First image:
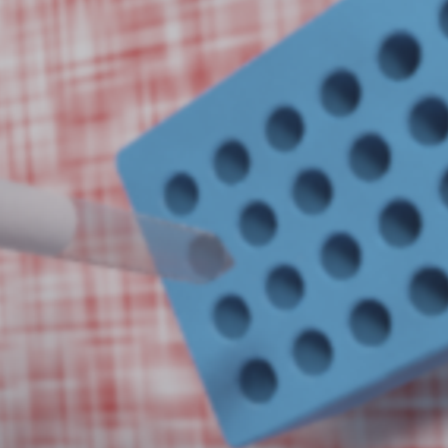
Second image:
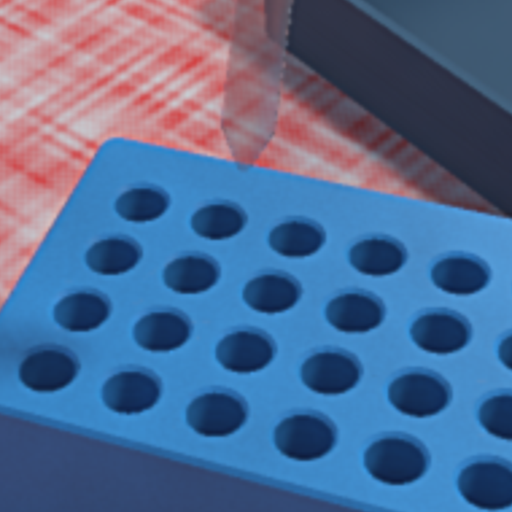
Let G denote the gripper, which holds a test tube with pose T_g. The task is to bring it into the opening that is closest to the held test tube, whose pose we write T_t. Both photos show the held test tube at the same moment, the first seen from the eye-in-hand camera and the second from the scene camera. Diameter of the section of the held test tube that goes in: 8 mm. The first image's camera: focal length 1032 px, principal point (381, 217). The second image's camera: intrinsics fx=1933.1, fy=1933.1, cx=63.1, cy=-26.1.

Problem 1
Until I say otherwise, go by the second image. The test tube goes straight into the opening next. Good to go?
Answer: Not yet. Tilt the test tube's tail end 6.3° left and 6.2° towards the camera, pivoting on its leading end. Then slide it straight in.
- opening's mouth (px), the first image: (338, 257)
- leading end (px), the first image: (229, 263)
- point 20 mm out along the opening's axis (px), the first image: (284, 260)
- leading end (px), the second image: (243, 167)
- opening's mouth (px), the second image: (243, 348)
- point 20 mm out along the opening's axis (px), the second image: (242, 254)
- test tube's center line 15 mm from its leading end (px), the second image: (253, 80)
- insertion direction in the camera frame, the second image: [0.06, 0.83, 0.56]
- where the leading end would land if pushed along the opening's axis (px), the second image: (245, 350)
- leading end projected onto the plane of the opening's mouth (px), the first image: (341, 257)
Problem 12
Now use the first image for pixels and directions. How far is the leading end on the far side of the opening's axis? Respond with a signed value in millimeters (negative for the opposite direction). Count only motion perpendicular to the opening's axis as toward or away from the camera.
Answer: -0.5
